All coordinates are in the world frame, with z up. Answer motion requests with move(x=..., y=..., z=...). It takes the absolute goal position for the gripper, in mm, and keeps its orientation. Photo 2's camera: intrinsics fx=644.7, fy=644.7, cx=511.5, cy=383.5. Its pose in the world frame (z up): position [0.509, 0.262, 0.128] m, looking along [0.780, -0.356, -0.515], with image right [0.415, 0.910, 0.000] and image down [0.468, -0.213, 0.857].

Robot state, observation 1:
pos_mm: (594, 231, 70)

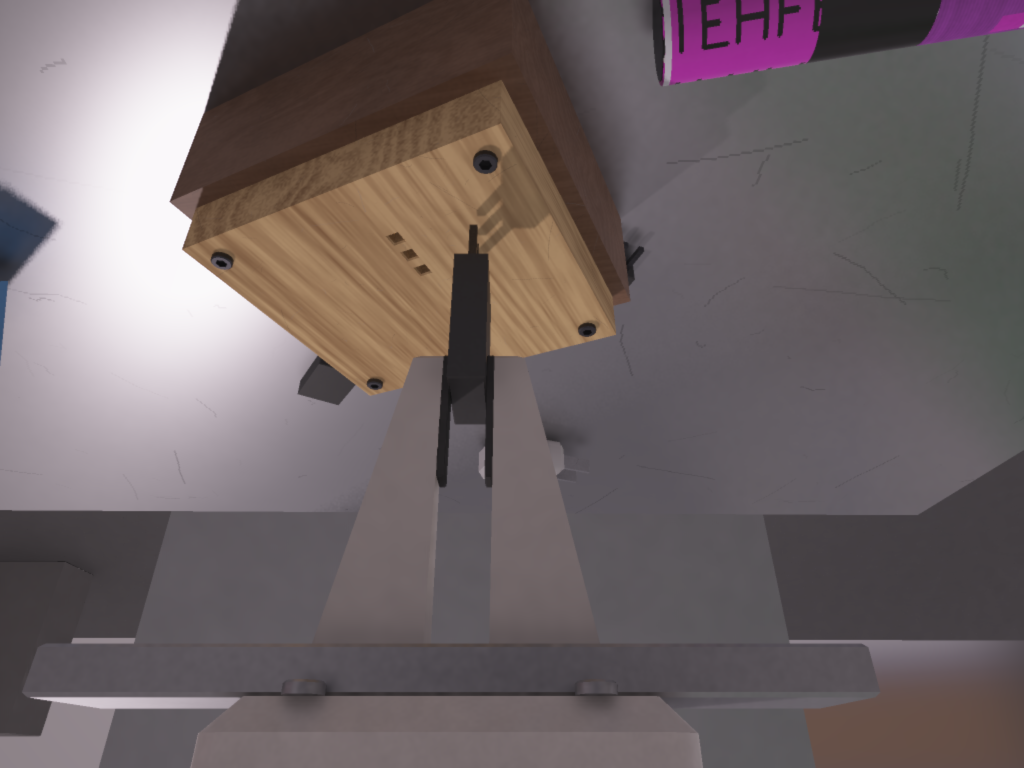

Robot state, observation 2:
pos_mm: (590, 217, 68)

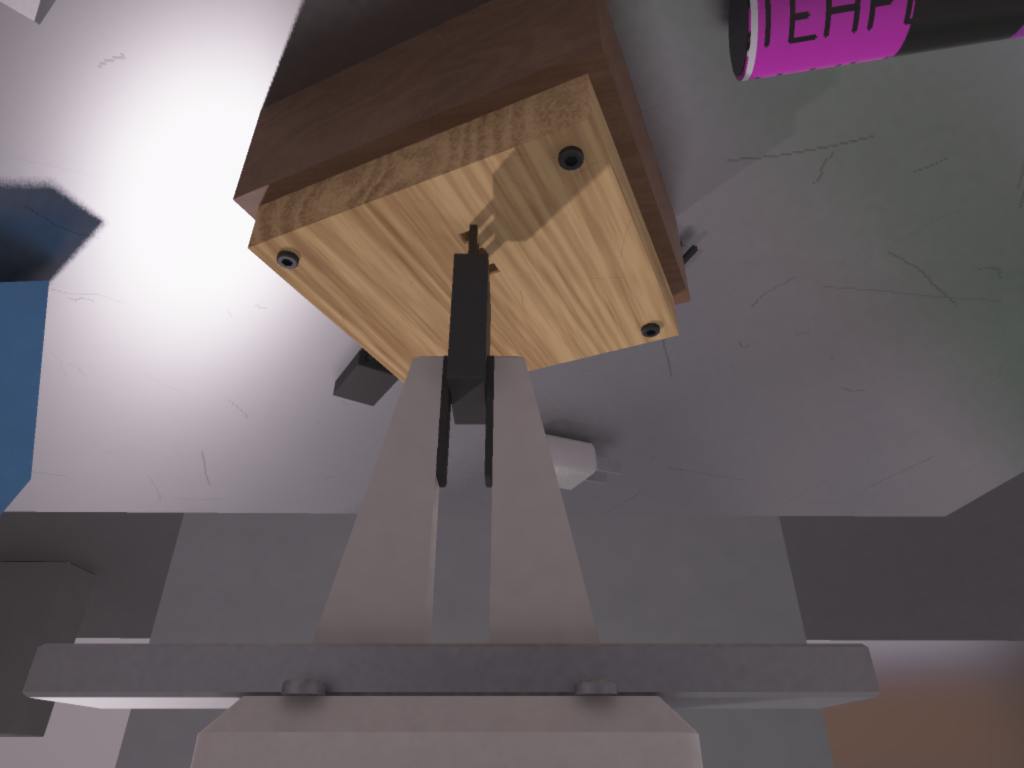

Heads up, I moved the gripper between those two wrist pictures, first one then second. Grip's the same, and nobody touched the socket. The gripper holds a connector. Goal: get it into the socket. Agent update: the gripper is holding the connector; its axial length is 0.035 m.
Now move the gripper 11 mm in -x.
move(x=579, y=217, z=68)
